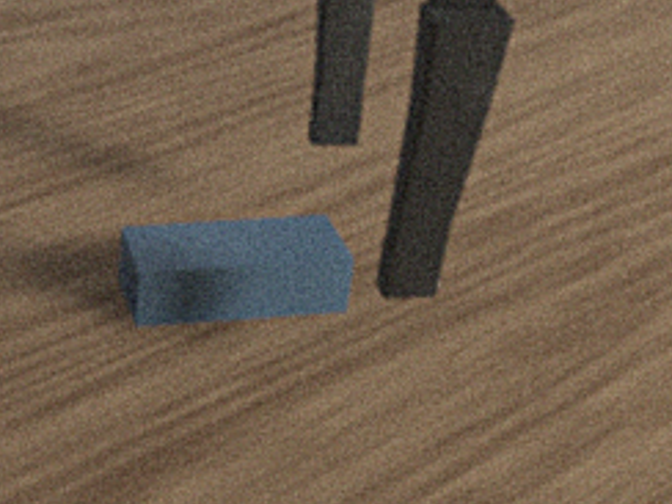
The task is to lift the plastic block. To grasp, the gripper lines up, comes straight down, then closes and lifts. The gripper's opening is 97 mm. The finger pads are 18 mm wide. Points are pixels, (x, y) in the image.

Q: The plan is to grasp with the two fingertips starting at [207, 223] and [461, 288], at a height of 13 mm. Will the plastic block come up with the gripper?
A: No.
